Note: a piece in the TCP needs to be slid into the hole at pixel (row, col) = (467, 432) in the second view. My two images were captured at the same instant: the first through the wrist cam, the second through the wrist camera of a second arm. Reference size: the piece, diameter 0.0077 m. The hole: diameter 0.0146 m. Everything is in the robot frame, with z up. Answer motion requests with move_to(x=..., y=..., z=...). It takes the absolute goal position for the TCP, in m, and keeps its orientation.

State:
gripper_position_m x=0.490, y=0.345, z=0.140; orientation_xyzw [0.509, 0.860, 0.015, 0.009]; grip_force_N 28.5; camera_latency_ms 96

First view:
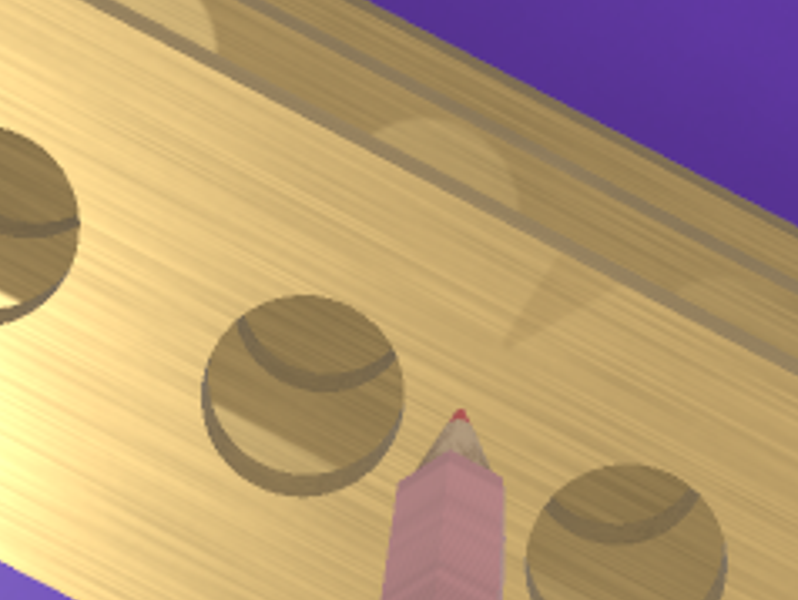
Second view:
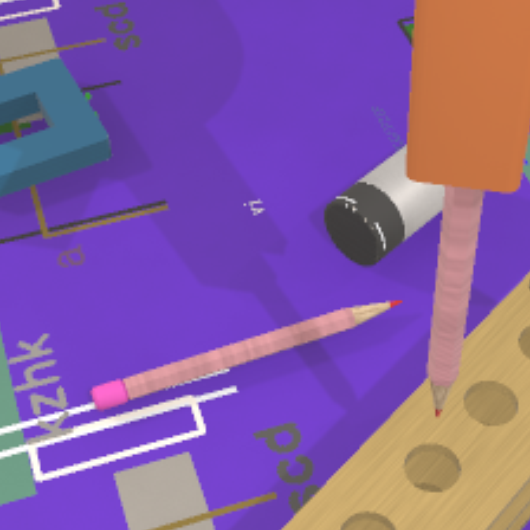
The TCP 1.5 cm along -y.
move_to(x=0.490, y=0.330, z=0.140)
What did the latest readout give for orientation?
[0.509, 0.860, 0.015, 0.009]
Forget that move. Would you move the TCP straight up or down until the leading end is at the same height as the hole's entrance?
move_to(x=0.490, y=0.345, z=0.133)
